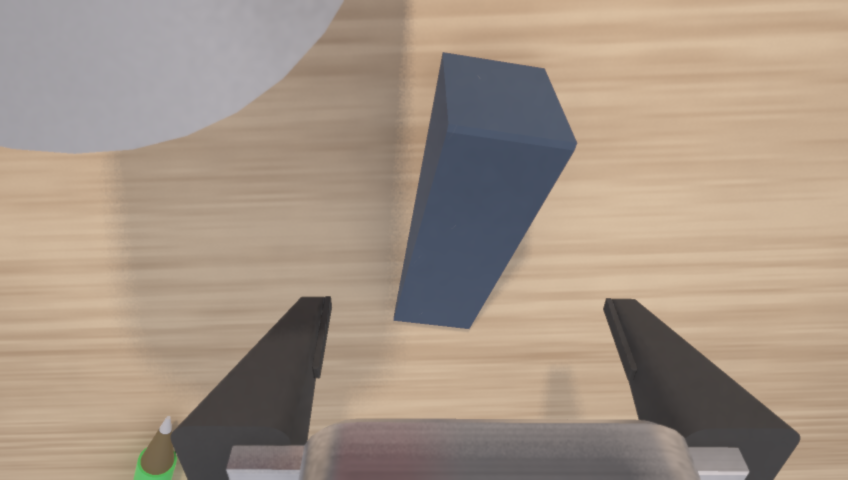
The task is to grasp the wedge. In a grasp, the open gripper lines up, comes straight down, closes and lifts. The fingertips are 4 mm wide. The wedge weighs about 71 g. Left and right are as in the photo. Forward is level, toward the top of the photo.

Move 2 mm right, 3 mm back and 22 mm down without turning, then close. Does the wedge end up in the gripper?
No.
